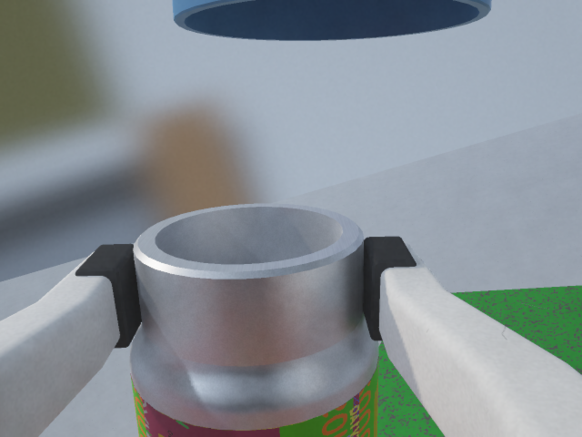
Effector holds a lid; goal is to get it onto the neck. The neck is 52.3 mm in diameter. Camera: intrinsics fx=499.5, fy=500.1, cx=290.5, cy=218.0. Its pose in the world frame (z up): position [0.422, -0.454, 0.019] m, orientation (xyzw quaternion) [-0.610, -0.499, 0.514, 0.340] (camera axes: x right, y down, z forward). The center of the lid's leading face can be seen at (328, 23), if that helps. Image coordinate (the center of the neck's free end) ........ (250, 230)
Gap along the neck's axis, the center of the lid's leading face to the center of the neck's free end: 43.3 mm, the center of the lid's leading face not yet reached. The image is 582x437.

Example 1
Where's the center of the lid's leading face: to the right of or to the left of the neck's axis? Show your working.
Leading end at (328, 23), neck at (250, 230)
Gap along the axis ≈ 43.3 mm
Pushed straight on, it lands at (330, 244)
Its miss has a component of 79.5 px right
Scale that way ≈ 4.53 px/mm
Offset = 79.5 / 4.53 = 17.5 mm
=> Right
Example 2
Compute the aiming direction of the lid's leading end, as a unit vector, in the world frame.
[0.03, -0.27, -0.96]
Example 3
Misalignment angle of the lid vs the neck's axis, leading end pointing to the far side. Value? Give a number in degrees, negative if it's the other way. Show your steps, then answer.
If it were straight, the lid would be seen about 95° from end-on
It's seen about 98° from end-on
Its rear end leans 98 - 95 = 3° to the far side, so its leading end points to the near side
=> -3
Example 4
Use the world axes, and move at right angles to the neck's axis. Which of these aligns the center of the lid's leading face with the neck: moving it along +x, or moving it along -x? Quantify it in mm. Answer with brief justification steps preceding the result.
Move right ≈ -17.6 mm, along [-0.04, 0.97, -0.26]
Move to the far side ≈ 11.3 mm, along [-1.00, -0.03, 0.03]
x: -17.6 × -0.04 + 11.3 × -1.0 = -10.6 mm
=> -x, 10.6 mm
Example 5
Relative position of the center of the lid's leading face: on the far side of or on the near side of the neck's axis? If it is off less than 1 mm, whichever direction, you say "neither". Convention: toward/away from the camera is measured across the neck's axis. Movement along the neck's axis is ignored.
Near side
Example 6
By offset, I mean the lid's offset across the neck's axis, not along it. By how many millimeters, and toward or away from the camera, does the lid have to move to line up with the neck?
11.3 mm away from the camera.
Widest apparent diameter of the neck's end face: 221 px
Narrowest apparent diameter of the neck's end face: 67 px
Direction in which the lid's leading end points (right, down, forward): [0.02, 0.97, 0.23]
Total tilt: 3°
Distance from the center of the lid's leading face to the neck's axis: 20.9 mm
